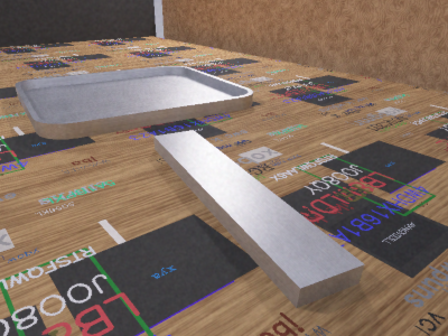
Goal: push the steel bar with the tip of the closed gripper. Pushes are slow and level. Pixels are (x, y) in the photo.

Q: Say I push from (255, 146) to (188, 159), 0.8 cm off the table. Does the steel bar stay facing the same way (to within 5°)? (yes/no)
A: no
